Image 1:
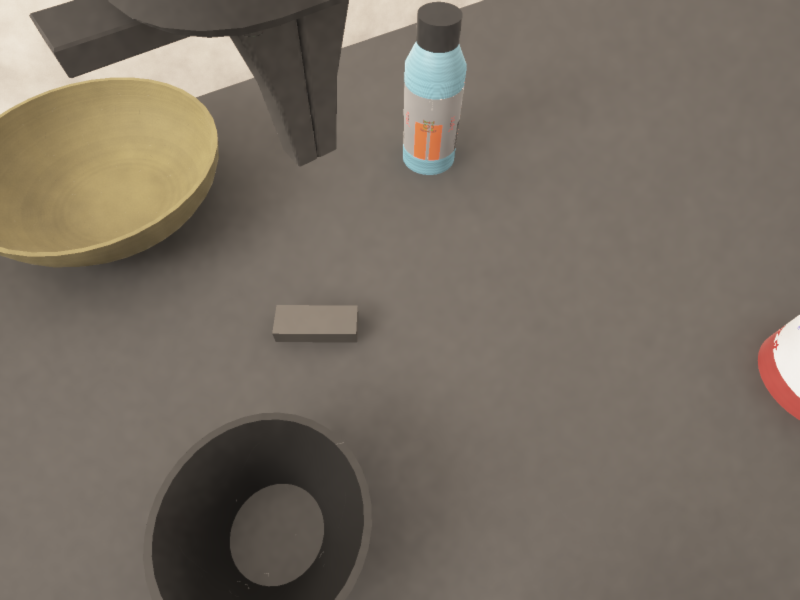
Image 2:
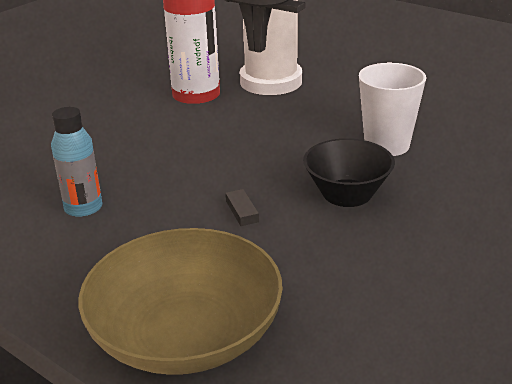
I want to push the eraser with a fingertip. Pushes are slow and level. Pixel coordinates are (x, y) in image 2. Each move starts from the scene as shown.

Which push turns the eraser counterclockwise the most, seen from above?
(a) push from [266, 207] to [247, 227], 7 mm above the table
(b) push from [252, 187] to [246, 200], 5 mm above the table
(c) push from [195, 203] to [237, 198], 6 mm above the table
(b)

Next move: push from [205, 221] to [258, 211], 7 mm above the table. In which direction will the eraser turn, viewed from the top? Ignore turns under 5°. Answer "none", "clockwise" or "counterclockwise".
counterclockwise

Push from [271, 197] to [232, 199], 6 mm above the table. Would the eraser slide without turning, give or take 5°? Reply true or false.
false

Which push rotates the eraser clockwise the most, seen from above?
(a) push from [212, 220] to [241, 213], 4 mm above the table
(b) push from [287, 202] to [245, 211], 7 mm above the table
(b)

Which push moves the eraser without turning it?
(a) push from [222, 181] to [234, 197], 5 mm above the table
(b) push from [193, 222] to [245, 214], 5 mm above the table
(a)
